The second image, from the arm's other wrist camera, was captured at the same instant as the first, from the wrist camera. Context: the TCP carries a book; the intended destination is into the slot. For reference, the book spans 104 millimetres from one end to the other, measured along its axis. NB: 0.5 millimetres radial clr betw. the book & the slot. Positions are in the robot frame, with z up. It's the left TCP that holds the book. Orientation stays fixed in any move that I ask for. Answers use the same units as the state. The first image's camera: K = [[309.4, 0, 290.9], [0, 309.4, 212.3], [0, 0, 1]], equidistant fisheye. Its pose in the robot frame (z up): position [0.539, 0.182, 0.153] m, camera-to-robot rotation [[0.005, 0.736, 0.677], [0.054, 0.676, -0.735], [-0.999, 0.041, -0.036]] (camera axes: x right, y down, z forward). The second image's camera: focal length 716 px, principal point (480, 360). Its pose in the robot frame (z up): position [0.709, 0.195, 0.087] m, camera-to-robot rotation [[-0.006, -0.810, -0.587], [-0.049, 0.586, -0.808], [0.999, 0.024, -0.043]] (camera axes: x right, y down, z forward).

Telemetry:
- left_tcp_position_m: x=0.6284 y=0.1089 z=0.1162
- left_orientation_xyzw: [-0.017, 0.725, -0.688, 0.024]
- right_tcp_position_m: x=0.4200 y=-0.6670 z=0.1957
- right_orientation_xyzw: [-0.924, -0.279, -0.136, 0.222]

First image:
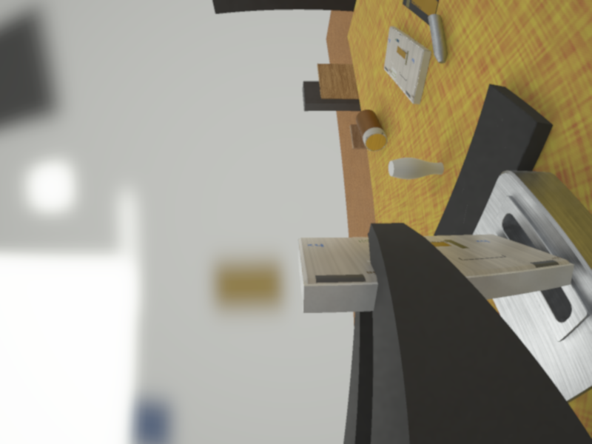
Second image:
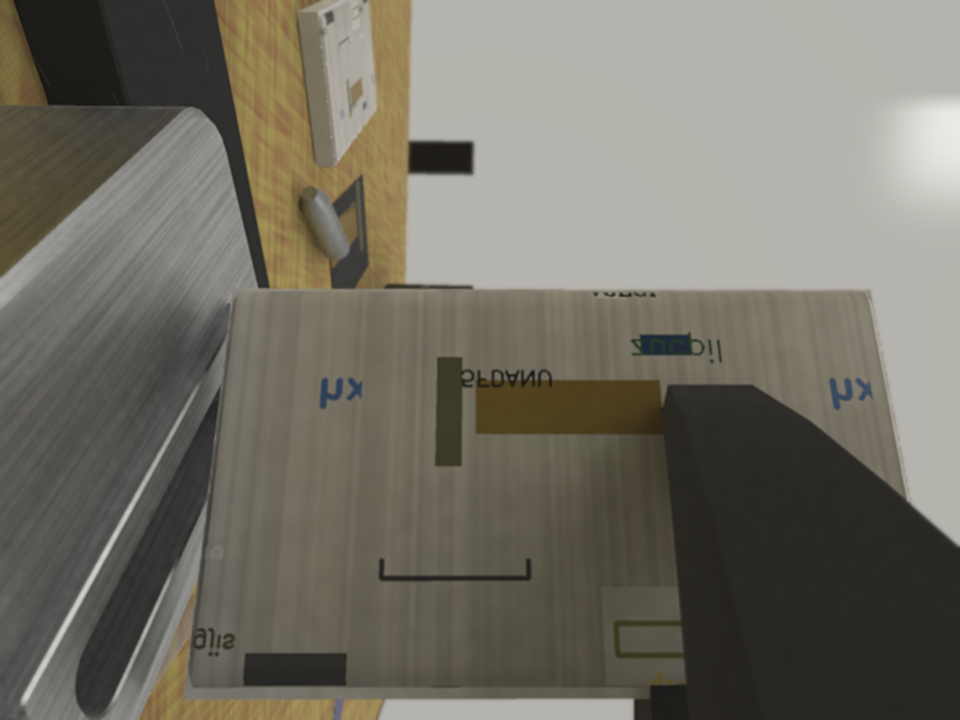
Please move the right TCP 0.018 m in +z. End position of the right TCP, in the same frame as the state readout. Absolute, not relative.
x=0.4200 y=-0.6670 z=0.2137
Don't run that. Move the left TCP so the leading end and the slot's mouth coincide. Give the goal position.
x=0.6285 y=0.1139 z=0.1128
